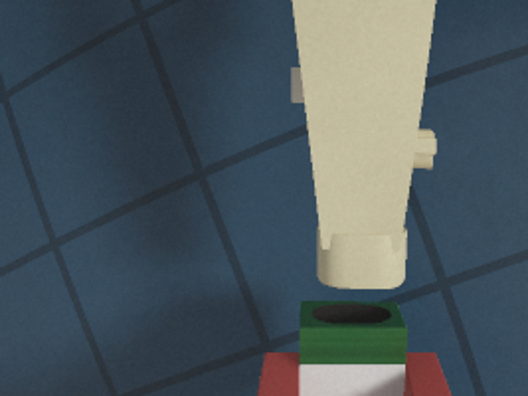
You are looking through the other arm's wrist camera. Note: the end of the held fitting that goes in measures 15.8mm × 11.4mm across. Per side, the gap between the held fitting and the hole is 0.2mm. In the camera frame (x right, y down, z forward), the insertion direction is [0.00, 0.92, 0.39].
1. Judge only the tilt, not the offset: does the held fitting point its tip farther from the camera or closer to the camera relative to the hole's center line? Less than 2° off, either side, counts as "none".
none
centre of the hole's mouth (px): x=351, y=313
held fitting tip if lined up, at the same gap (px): x=352, y=264
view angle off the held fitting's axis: 73°
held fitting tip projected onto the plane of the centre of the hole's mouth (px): x=359, y=332
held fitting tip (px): x=361, y=280
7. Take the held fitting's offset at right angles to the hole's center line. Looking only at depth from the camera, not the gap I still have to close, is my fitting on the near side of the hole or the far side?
It's on the near side.
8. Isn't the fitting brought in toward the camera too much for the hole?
Yes
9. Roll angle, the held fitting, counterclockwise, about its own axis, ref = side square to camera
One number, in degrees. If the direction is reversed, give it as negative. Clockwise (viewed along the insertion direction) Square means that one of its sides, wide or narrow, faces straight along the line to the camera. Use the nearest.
-2
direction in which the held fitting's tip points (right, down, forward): [0.00, 0.92, 0.39]
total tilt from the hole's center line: 0°
